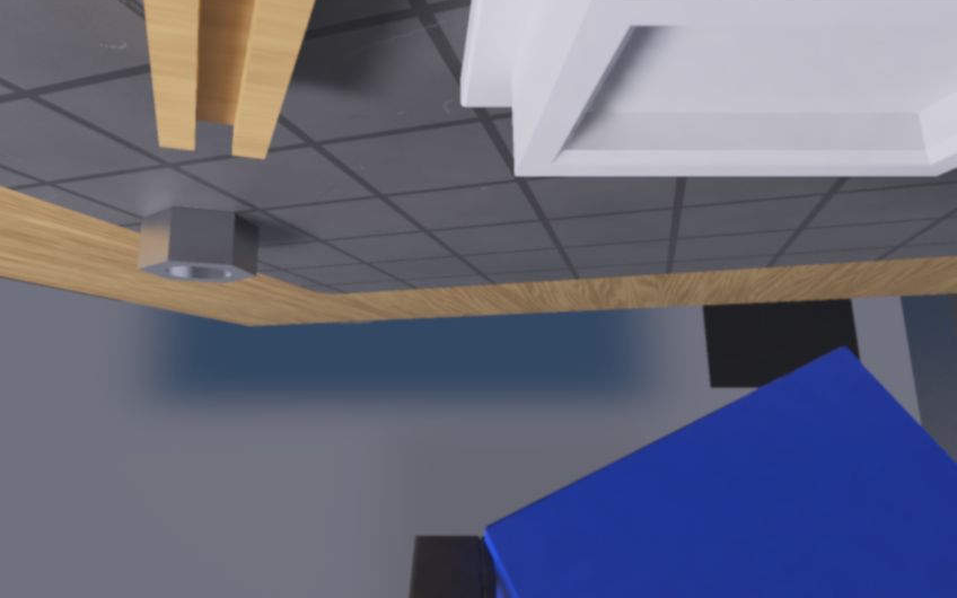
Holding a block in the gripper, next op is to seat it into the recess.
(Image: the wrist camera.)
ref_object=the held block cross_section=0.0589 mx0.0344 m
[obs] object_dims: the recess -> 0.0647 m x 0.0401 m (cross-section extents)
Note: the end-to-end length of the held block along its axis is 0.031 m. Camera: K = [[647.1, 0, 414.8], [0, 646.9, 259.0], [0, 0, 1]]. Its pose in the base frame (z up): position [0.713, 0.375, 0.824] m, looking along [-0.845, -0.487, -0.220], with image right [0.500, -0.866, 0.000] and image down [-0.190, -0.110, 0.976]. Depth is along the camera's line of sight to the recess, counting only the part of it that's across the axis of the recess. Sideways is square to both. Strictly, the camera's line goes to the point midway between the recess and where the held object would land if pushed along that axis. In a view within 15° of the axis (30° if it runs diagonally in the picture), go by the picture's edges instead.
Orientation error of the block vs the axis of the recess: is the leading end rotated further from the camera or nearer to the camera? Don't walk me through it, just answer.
Further
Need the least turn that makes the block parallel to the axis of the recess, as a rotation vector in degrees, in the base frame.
[-10, -32, 0]
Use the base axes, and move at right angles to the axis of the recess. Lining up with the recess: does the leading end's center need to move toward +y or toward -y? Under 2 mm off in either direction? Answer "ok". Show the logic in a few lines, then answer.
Move to the right ≈ 28.3 mm, along [0.83, -0.56, 0.00]
Move further from the camera ≈ -8.2 mm, along [-0.56, -0.83, 0.00]
y: 28.3 × -0.56 + -8.2 × -0.83 = -9.0 mm
Answer: -y
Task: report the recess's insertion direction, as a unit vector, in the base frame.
[0.00, 0.00, -1.00]
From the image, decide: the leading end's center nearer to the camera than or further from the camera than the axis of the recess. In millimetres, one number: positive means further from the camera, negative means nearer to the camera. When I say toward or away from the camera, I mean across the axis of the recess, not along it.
8.2
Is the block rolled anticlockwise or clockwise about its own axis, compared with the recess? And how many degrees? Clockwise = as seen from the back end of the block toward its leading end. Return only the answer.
0°
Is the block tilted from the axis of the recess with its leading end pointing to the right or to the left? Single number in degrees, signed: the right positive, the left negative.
-32
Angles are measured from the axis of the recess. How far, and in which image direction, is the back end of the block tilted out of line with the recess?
32° to the right
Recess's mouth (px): [813, 110]
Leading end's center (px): [647, 467]
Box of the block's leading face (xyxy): [484, 347, 840, 568]
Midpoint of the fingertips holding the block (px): [709, 553]
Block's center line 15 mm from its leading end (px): [708, 559]
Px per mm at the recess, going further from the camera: 2.8
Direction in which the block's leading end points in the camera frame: [-0.41, -0.74, 0.54]
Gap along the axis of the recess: 52.1 mm
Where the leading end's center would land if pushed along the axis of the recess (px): [624, 160]
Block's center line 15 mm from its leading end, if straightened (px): [654, 568]
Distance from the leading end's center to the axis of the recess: 29.5 mm
